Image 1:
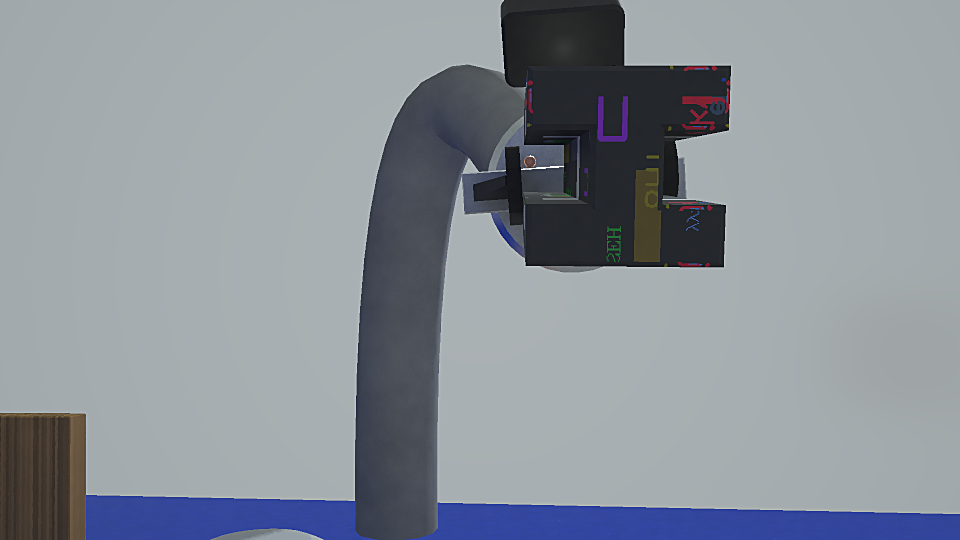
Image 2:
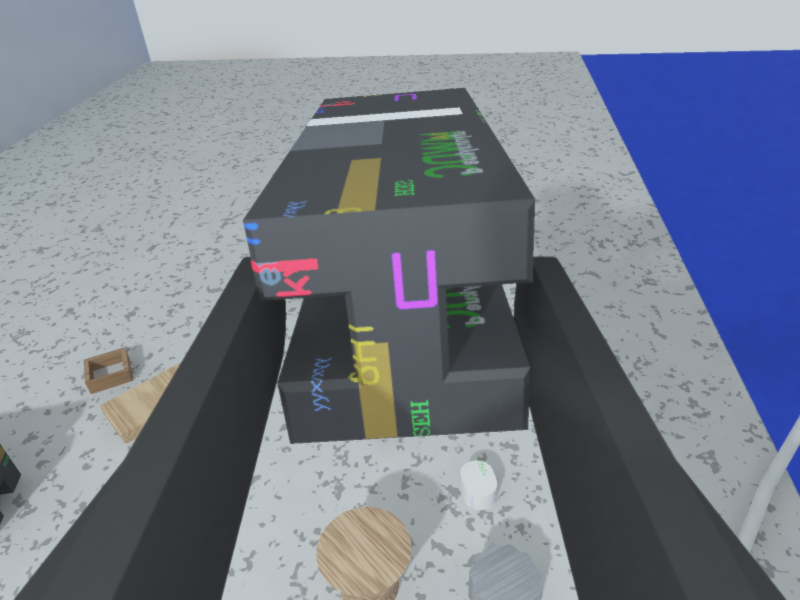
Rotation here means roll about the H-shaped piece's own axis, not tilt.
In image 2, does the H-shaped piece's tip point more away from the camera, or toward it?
away
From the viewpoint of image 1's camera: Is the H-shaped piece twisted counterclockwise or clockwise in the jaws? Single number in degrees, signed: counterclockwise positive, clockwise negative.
-4
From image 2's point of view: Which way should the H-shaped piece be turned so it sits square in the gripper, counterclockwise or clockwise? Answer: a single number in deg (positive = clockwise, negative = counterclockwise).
+4
